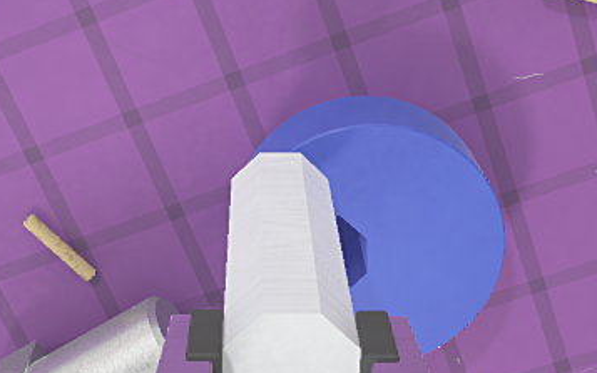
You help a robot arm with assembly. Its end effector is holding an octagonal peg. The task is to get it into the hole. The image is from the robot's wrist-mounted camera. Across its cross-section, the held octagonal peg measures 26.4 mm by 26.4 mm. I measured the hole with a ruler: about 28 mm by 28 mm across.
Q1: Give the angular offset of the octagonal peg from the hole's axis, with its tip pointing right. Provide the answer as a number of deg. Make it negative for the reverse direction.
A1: 0

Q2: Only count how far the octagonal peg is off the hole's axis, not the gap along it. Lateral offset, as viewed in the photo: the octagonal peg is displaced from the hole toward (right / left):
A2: Left

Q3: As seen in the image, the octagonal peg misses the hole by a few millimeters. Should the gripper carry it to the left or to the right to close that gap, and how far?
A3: To the right, 10 mm

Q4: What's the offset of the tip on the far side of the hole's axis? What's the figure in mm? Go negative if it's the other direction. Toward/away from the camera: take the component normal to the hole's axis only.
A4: -30

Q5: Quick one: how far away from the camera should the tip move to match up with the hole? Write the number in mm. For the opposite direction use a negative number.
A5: 30
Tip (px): [279, 197]
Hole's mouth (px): [321, 257]
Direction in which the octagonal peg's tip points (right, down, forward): [0.01, -0.37, 0.93]
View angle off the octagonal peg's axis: 24 degrees
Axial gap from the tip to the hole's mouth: 18 mm
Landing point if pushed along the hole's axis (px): [277, 172]
